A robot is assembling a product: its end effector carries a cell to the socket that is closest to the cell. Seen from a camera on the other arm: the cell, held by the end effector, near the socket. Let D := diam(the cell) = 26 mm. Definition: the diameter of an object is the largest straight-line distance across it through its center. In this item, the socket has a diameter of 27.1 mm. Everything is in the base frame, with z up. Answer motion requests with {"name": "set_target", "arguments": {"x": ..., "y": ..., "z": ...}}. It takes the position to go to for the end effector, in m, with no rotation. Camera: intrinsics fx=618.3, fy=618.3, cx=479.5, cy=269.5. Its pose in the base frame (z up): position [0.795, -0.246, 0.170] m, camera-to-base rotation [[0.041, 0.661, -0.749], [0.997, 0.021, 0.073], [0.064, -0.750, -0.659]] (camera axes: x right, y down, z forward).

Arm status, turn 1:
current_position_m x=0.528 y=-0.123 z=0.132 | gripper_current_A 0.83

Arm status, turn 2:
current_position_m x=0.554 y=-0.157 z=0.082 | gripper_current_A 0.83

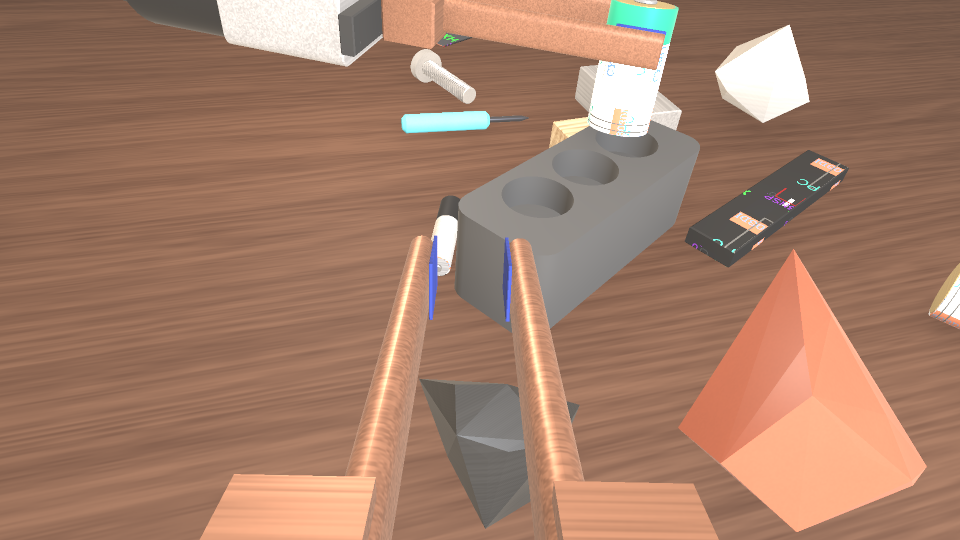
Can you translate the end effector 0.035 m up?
{"name": "set_target", "arguments": {"x": 0.554, "y": -0.157, "z": 0.117}}
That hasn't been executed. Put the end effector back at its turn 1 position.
{"name": "set_target", "arguments": {"x": 0.528, "y": -0.123, "z": 0.132}}
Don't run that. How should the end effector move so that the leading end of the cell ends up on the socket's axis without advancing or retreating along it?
{"name": "set_target", "arguments": {"x": 0.559, "y": -0.153, "z": 0.082}}
